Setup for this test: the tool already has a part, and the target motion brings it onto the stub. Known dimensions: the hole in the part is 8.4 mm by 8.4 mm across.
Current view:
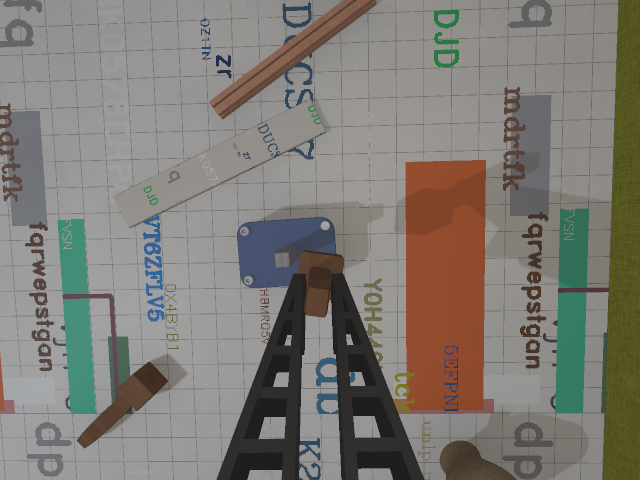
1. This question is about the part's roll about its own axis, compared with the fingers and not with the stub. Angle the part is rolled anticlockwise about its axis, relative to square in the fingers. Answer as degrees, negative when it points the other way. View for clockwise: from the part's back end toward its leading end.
-8

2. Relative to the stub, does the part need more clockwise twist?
No.

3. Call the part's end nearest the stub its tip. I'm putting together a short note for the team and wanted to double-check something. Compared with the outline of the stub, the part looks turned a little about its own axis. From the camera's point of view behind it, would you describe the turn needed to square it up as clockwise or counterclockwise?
Counterclockwise

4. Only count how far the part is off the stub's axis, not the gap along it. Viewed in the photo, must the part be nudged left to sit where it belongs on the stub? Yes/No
Yes

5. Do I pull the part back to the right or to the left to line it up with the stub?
left

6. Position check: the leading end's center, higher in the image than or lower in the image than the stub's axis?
lower

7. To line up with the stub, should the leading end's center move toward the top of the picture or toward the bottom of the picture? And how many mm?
up, 5.6 mm

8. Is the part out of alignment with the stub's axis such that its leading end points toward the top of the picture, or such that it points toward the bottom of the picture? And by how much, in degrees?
down, 2°
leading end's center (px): [320, 272]
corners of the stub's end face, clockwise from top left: [274, 253], [288, 252], [289, 266], [275, 267]
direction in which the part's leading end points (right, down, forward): [0.02, -0.03, 1.00]
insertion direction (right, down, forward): [0.03, -0.06, 1.00]

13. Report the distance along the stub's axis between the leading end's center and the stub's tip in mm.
Can't tell exactly when looking along the axis: probably 0 to 7 mm. A side view would help.
